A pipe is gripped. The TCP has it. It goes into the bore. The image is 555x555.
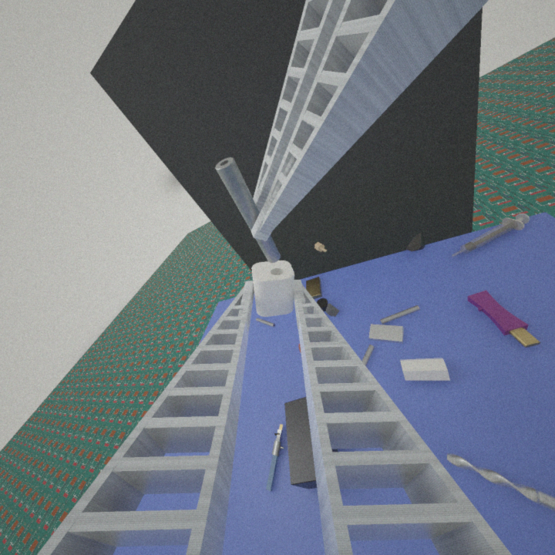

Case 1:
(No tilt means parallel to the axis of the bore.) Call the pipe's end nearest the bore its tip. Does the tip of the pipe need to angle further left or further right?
Further left
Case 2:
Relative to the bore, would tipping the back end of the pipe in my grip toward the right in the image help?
Yes
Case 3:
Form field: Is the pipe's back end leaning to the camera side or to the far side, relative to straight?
The back end leans 20° to the camera side.
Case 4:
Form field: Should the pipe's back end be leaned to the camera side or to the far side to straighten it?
The back end should be leaned 20° to the far side.
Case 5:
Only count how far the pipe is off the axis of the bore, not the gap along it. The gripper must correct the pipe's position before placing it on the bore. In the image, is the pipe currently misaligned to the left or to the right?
To the left
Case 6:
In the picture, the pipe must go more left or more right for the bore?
More right
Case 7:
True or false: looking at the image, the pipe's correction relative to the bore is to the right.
True
